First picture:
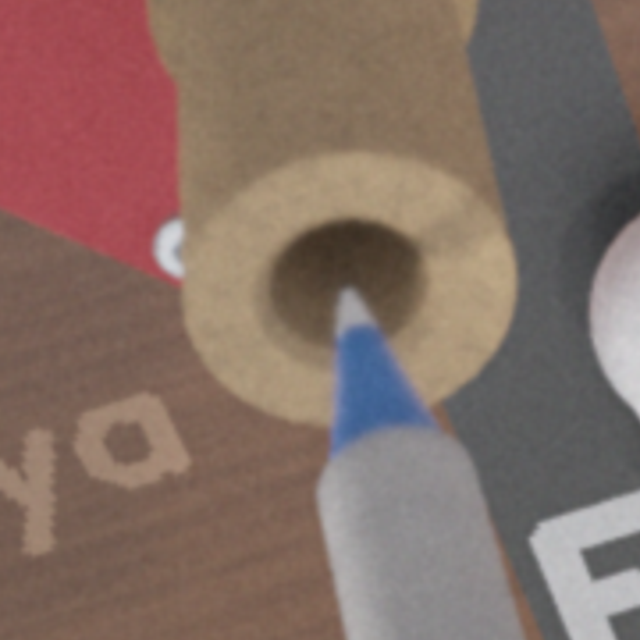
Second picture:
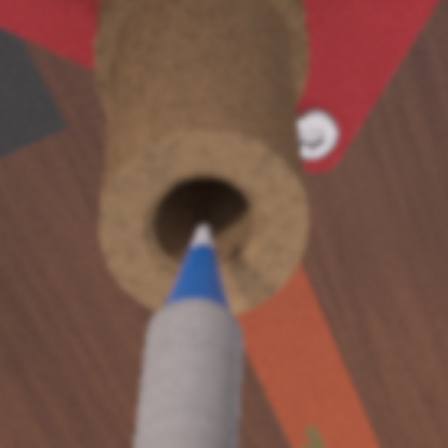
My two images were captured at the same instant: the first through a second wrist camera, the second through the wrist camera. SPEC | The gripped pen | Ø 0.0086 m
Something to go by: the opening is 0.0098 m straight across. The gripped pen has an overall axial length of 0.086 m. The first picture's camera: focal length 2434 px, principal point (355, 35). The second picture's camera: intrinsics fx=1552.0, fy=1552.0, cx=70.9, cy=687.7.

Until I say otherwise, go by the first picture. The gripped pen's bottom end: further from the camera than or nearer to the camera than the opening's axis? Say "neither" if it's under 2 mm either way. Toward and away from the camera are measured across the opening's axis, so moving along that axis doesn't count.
neither
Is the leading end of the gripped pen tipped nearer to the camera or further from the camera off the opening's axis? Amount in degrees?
nearer, 4°
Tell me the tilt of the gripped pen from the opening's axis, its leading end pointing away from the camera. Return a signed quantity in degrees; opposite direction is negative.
-4
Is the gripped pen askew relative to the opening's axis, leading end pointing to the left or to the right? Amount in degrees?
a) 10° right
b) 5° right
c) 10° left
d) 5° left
d
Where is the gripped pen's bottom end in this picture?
(348, 295)
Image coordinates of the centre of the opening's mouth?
(350, 294)
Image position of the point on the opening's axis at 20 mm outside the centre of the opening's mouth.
(378, 515)
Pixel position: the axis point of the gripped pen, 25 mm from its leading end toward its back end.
(425, 602)
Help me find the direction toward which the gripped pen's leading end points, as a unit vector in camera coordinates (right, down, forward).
[-0.16, -0.54, 0.82]
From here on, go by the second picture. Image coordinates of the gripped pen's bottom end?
(203, 228)
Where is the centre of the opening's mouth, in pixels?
(203, 229)
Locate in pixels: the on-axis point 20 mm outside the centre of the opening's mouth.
(205, 347)
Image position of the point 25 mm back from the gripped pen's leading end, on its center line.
(189, 402)
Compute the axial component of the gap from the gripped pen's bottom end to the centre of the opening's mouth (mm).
0.2 mm
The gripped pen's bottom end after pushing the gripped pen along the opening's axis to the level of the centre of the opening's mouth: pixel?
(203, 227)
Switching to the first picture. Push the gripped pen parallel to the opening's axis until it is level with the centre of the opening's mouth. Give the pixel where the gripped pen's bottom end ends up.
(347, 293)
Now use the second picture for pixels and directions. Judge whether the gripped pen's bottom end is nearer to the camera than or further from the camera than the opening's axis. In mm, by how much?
nearer, 0.1 mm
